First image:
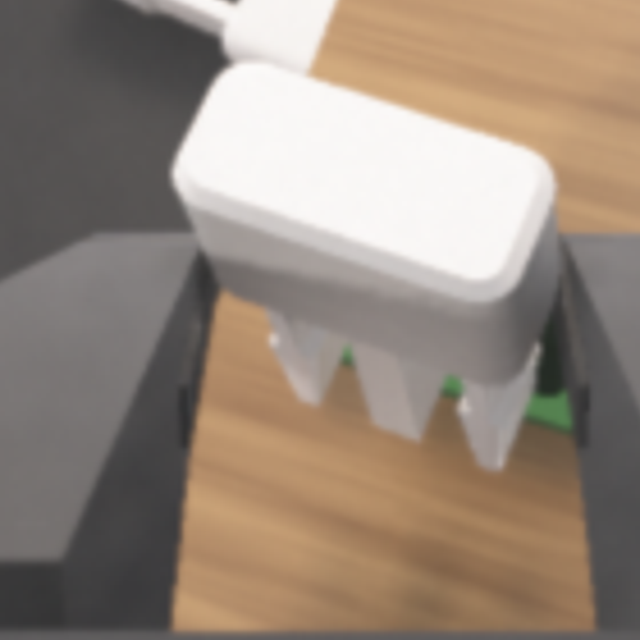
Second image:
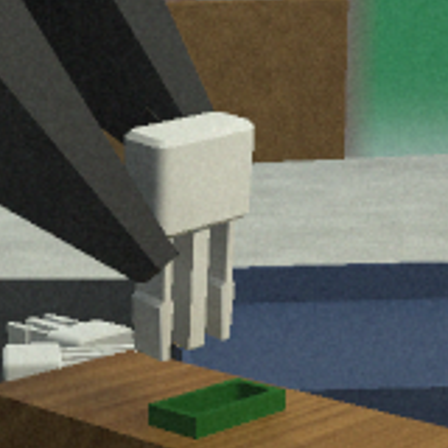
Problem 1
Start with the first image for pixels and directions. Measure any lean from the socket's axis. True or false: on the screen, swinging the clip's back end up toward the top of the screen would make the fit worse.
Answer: True
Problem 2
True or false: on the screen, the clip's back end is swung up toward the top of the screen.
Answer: True
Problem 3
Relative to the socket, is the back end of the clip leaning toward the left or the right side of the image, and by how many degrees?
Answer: Toward the right side, 7 degrees
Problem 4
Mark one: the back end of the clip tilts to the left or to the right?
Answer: right
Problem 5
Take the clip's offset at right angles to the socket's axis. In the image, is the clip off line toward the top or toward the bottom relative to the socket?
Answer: Toward the bottom
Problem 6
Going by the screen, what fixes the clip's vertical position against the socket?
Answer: Bring it higher
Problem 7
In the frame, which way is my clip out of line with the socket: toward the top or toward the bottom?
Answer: bottom
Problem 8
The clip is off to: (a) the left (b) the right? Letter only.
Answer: a
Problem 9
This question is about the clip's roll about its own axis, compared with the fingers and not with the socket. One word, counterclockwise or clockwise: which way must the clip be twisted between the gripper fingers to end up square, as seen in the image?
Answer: counterclockwise
